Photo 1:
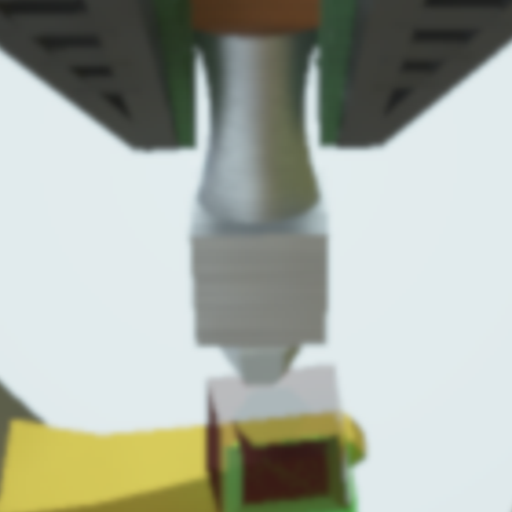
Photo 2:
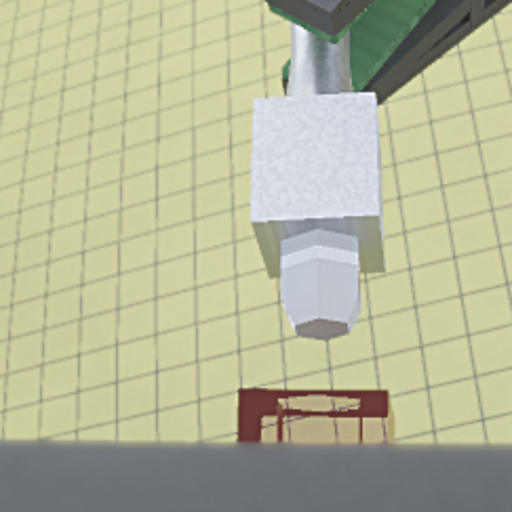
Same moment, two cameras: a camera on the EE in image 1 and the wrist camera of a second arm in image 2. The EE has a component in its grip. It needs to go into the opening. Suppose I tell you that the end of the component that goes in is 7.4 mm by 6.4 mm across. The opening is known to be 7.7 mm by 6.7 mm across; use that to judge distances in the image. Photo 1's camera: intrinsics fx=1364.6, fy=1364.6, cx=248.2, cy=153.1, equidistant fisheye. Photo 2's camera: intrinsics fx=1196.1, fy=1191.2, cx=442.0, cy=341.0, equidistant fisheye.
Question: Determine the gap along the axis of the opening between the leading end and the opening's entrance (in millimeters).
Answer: 6.3

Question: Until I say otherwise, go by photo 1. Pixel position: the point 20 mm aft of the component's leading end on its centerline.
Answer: [258, 192]

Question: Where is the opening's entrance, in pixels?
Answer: [271, 414]

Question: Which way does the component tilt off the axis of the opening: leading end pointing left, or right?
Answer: left

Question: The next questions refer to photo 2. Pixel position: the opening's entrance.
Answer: [320, 403]

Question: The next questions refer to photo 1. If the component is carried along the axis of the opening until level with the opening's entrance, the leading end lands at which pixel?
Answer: [271, 414]

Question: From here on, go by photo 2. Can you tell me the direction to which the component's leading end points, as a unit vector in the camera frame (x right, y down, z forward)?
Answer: [0.05, 0.93, -0.37]

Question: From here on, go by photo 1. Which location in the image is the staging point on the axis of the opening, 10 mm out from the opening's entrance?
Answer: [255, 341]

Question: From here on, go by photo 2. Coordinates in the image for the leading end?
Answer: [322, 329]

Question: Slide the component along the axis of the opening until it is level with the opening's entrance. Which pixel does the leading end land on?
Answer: [320, 403]

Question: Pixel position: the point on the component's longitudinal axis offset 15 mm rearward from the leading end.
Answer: [320, 173]

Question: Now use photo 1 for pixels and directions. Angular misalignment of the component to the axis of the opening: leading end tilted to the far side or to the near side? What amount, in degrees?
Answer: 2 degrees to the near side

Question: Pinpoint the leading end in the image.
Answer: [261, 369]

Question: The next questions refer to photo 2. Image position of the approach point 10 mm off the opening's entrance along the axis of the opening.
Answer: [323, 287]
